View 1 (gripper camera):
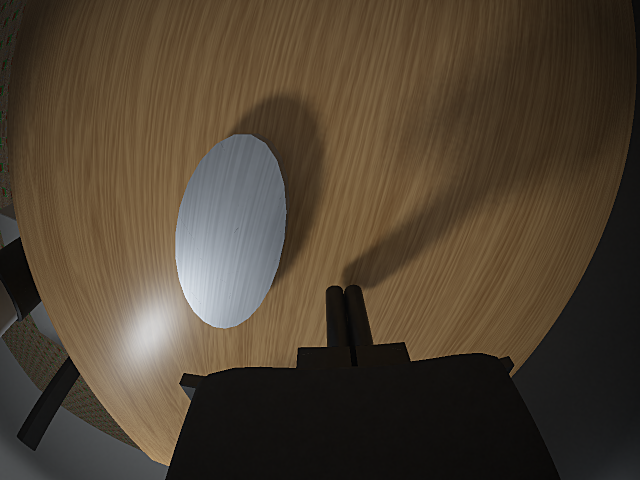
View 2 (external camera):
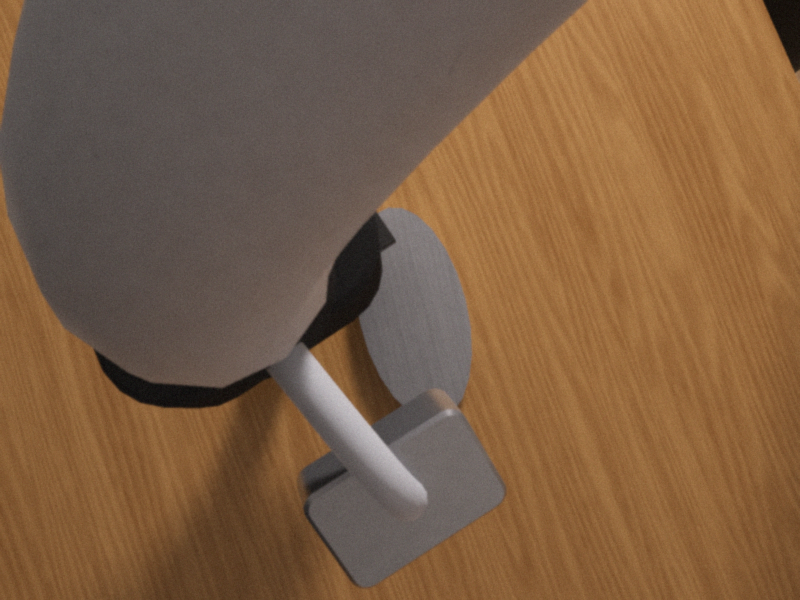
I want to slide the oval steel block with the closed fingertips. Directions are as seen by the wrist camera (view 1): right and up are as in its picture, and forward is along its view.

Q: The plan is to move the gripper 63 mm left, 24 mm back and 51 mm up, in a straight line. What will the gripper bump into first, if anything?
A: The oval steel block

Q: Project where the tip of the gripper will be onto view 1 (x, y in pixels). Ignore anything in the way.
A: (209, 192)

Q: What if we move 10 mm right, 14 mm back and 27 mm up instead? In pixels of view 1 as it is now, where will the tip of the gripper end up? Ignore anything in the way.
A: (368, 245)
